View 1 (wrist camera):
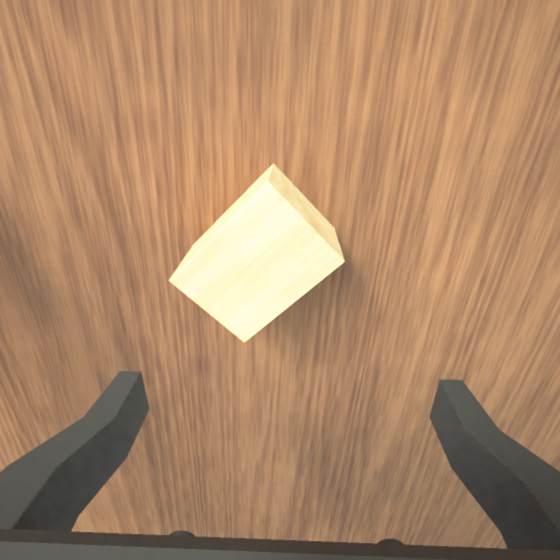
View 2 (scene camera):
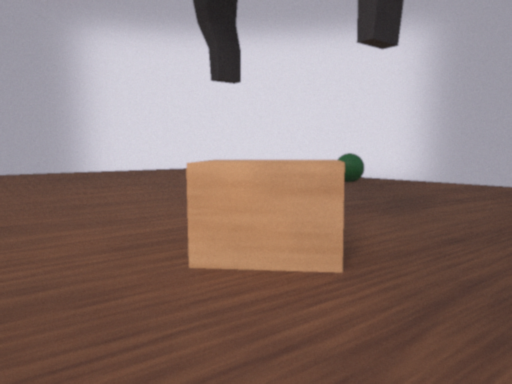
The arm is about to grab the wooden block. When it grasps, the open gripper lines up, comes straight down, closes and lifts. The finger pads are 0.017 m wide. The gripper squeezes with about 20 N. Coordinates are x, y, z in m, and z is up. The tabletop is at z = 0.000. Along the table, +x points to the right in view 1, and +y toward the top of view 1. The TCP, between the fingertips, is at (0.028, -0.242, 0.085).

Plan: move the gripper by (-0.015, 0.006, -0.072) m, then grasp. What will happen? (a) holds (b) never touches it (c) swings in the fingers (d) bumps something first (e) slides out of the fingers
e

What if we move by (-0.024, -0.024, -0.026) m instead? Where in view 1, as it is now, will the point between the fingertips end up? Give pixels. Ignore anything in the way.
(232, 389)

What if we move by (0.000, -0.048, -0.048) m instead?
(288, 394)
